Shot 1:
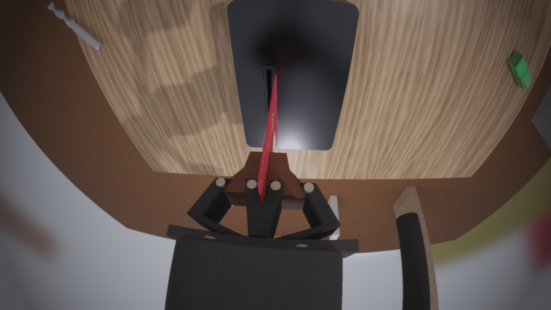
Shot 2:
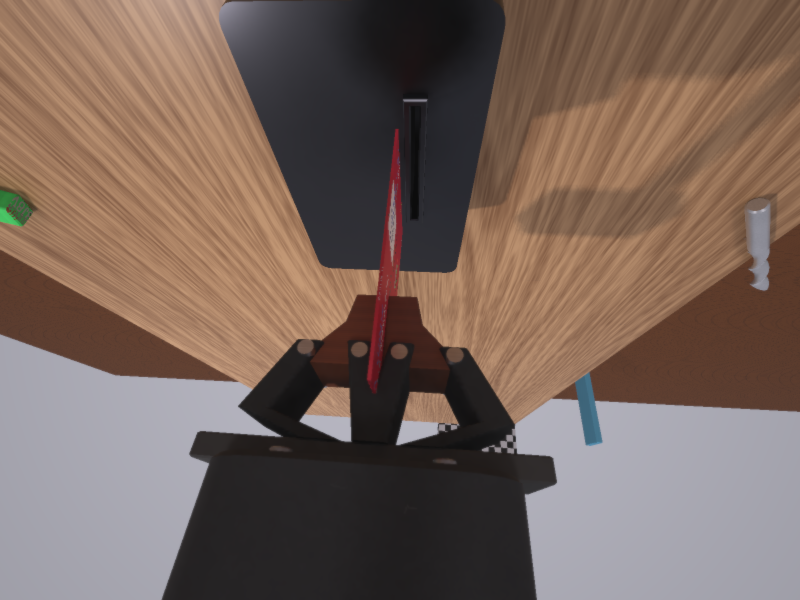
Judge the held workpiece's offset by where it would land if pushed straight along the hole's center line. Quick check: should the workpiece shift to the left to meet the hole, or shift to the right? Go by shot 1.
It should shift to the left.
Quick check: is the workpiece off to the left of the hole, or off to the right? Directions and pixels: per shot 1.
It's off to the right.
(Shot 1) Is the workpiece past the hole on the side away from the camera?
No
